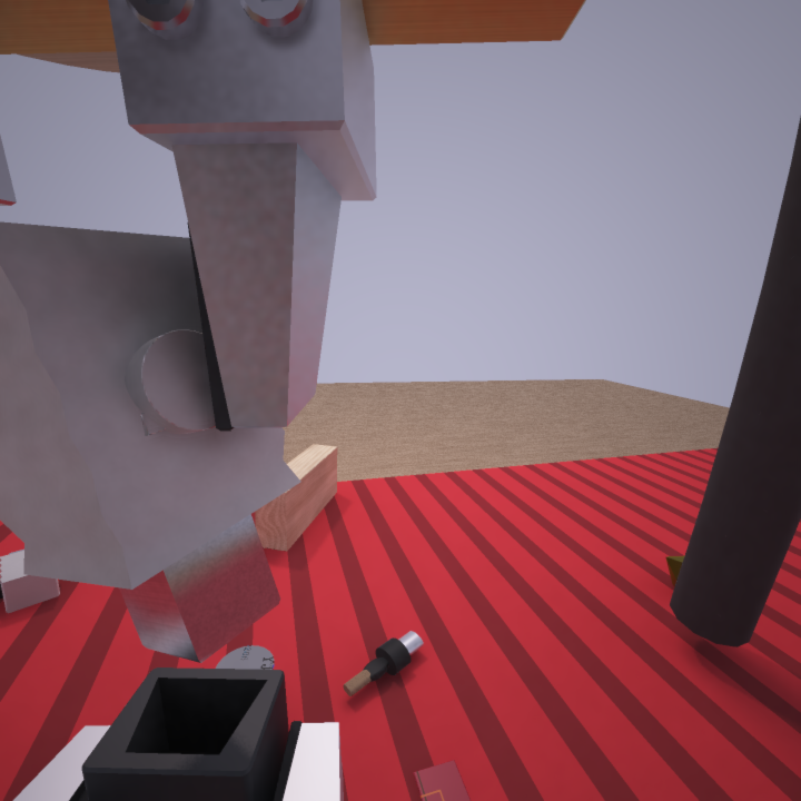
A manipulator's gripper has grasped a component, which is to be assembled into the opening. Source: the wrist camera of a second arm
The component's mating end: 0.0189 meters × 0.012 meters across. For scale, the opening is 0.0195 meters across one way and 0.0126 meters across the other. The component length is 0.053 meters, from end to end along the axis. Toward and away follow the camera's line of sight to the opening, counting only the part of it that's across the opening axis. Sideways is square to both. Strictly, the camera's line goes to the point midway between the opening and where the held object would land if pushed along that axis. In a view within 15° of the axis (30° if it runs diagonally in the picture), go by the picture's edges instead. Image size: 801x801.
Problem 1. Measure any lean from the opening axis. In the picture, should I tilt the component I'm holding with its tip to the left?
Yes
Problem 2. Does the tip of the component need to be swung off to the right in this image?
No.
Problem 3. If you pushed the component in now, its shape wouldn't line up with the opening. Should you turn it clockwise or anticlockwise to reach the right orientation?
Turn it anticlockwise.
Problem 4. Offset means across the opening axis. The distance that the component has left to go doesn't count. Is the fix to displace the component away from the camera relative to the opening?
Yes
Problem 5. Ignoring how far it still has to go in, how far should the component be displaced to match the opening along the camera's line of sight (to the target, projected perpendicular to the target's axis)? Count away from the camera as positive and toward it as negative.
+3.9 mm
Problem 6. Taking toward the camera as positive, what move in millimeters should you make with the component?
-3.9 mm
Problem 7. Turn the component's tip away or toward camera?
away
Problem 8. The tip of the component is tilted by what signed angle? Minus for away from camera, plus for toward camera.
+11°
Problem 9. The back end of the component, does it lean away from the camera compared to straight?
Yes
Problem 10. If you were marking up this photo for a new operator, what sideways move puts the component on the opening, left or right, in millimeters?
Left, 3.5 mm
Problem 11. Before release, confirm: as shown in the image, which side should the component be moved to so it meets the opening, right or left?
Left
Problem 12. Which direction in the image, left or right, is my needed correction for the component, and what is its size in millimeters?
Left, 3.5 mm
